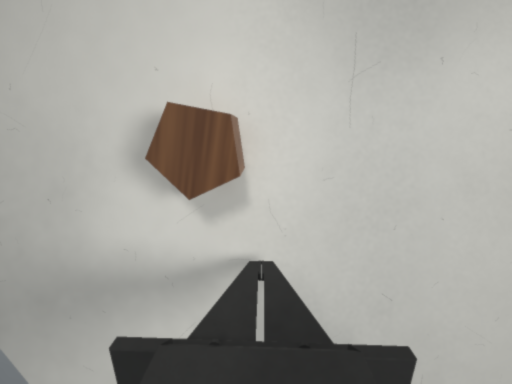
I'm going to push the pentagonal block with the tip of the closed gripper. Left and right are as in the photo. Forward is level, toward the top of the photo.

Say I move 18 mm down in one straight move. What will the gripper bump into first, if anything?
The table

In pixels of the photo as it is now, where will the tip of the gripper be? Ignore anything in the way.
(261, 250)

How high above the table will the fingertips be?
-9 mm

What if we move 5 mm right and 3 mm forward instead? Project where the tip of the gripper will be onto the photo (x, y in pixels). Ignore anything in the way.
(268, 260)

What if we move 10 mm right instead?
(275, 264)

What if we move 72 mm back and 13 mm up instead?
(260, 357)
